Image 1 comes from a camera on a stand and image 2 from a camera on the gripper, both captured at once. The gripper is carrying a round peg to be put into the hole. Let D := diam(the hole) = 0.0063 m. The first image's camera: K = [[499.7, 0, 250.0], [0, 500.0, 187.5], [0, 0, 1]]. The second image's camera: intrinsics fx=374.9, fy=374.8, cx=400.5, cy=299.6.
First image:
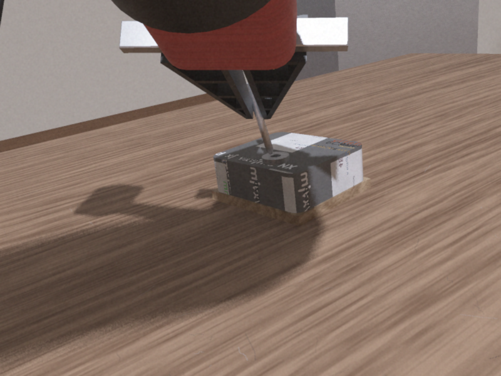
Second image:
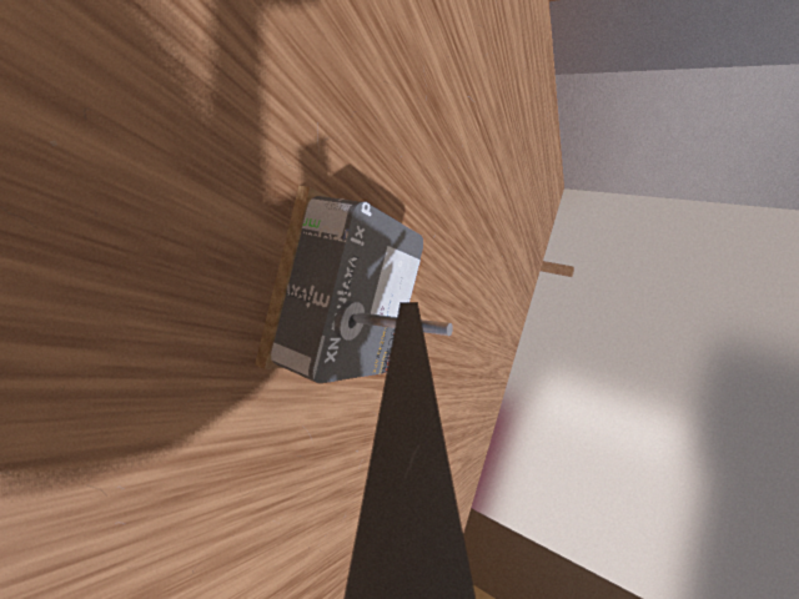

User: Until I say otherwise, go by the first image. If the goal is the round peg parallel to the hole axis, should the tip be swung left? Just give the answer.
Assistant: Yes
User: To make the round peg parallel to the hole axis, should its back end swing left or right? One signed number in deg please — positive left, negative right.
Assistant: -11
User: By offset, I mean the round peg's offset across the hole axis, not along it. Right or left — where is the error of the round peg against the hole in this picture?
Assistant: Left
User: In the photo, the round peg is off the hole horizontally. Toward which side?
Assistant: The left side
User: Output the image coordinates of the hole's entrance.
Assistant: (275, 155)
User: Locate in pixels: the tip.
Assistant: (271, 153)
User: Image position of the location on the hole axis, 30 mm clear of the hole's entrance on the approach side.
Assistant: (270, 106)
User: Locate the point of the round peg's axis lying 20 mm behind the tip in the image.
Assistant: (261, 122)
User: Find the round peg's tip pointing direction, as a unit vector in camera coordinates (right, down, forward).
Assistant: [0.30, 0.91, 0.30]
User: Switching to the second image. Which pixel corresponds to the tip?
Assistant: (354, 317)
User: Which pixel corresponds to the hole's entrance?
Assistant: (353, 321)
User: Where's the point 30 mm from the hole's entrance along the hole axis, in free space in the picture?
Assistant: (414, 341)
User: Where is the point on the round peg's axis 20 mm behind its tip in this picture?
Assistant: (393, 322)
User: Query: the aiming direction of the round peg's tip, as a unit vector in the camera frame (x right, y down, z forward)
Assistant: [-0.82, -0.07, 0.56]
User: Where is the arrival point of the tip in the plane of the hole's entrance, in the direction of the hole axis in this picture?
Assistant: (352, 316)
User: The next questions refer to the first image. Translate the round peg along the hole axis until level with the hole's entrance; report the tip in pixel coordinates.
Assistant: (271, 155)
